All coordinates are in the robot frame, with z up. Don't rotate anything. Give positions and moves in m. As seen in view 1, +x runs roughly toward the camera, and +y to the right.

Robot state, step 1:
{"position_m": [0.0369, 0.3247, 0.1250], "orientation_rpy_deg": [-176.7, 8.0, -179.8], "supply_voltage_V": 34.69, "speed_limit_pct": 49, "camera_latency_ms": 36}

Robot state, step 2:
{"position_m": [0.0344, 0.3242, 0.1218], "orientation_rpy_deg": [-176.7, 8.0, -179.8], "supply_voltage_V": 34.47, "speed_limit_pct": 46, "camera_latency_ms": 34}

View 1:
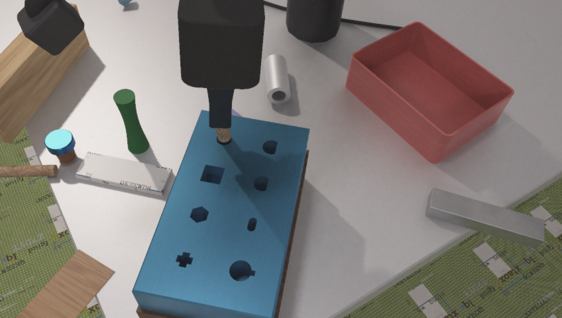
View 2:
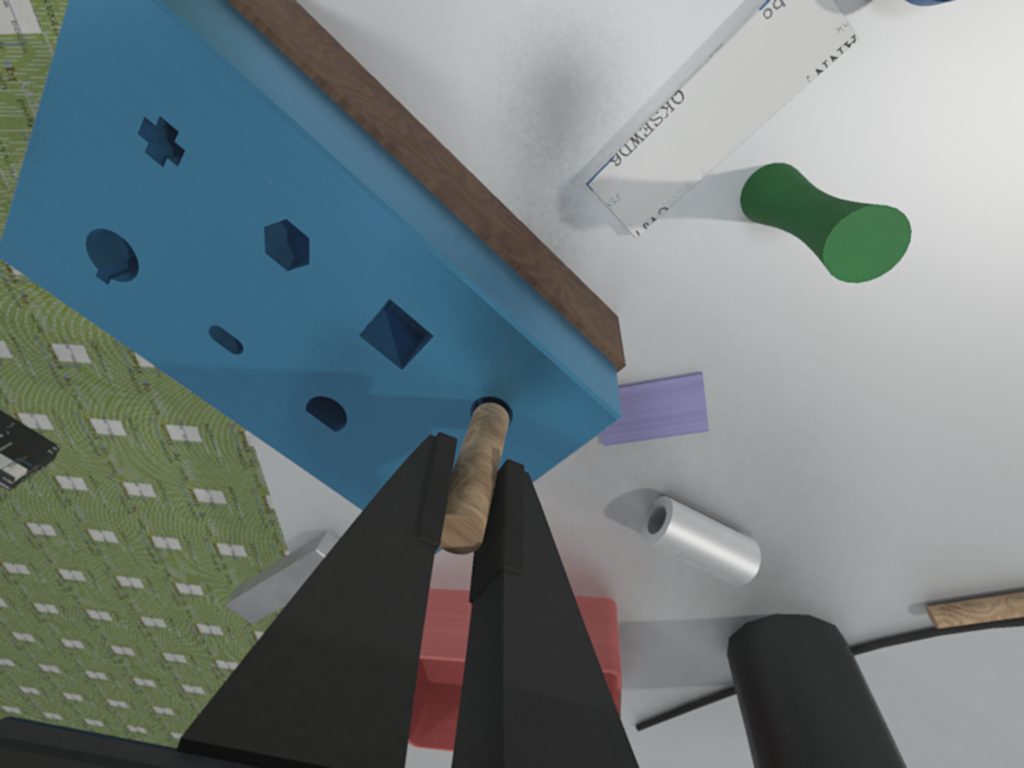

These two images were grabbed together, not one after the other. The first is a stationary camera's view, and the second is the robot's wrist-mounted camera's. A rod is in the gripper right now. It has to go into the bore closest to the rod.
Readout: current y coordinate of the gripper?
0.3242 m
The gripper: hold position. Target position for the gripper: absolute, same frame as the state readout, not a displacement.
[0.0344, 0.3242, 0.1218]
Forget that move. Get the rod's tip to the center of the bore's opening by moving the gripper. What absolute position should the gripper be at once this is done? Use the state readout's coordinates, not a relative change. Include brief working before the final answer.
Now at [0.0344, 0.3242, 0.1218]
Move by [0.0003, -0.0002, -0.0022]
x: 0.0344 + 0.0003 = 0.0347
y: 0.3242 - 0.0002 = 0.3240
z: 0.1218 - 0.0022 = 0.1196
Answer: [0.0347, 0.3240, 0.1196]
